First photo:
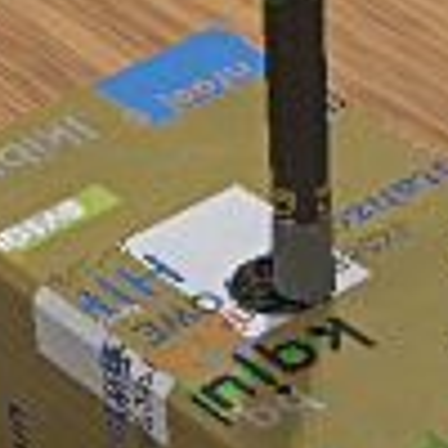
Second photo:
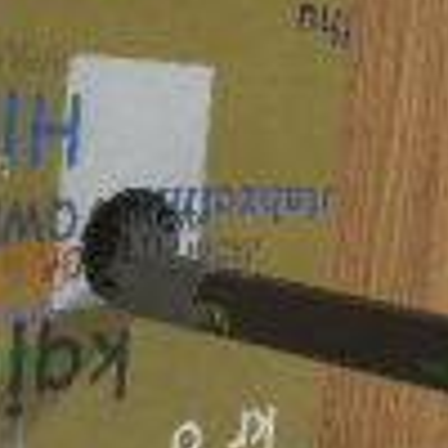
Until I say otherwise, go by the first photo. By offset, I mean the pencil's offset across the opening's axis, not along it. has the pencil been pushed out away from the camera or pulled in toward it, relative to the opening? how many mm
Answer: pulled in toward the camera, 3 mm

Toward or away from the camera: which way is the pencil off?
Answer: Toward the camera

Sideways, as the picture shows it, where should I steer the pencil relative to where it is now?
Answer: Further left

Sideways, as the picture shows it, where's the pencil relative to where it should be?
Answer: Too far right
